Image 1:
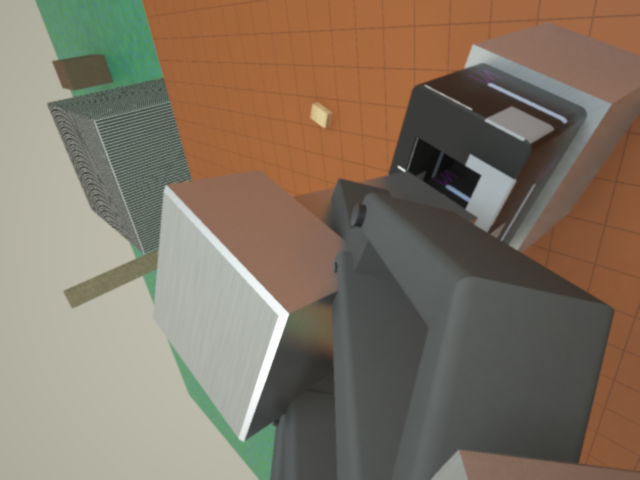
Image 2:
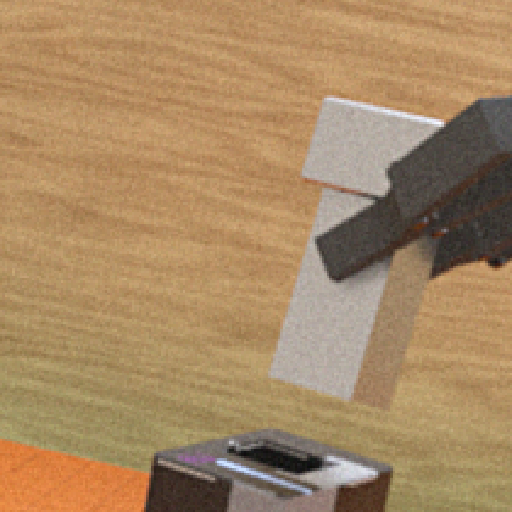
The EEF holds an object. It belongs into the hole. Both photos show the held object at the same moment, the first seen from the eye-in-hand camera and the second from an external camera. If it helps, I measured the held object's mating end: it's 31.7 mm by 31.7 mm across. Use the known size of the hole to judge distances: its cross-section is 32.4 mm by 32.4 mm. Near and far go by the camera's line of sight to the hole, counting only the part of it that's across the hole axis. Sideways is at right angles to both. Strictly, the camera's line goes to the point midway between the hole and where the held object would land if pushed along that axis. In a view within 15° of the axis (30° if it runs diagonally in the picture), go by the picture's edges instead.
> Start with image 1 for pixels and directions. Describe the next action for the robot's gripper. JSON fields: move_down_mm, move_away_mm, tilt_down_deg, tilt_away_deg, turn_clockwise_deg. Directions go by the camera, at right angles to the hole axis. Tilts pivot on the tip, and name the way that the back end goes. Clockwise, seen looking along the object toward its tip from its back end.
{"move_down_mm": -11.6, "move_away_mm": 7.2, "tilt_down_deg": 7, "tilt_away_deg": 11, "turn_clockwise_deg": 0}

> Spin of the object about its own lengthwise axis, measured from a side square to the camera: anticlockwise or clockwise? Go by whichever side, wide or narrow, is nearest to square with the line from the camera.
anticlockwise
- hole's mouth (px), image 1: [434, 187]
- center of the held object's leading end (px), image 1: [422, 228]
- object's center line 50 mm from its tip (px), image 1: [332, 264]
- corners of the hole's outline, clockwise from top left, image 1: [416, 136], [481, 175], [452, 236], [397, 196]
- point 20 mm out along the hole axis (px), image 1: [405, 204]
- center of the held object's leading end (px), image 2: [328, 394]
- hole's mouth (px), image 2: [279, 457]
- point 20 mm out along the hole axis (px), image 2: [290, 401]
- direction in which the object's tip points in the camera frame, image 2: [-0.29, 0.96, 0.02]
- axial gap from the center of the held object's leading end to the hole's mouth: 26.3 mm
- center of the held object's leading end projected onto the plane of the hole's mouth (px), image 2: [314, 468]
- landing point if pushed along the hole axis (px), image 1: [461, 203]

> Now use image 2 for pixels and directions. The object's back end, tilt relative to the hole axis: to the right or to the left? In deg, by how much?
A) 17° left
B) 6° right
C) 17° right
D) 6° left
B

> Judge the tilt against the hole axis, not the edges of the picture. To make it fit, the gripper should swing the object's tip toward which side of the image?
Right
